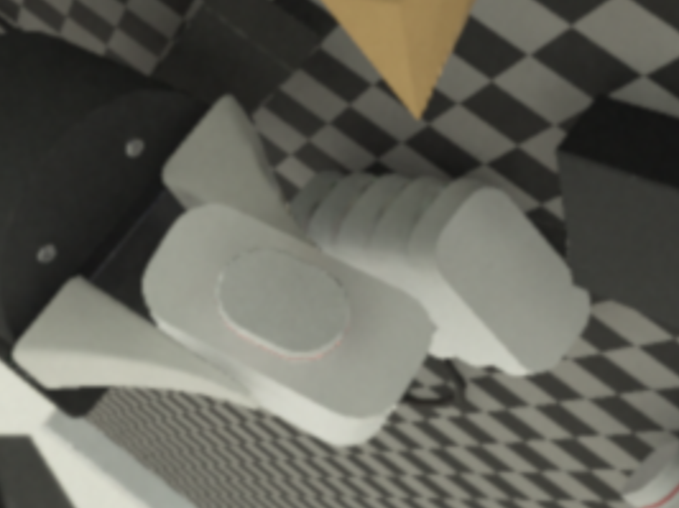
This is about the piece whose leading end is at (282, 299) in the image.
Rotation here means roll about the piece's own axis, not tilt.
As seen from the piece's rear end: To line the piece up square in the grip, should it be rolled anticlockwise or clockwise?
Anticlockwise
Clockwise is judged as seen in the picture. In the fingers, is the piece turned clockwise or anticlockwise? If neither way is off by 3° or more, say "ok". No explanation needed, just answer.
Anticlockwise
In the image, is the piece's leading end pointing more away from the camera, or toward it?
Toward
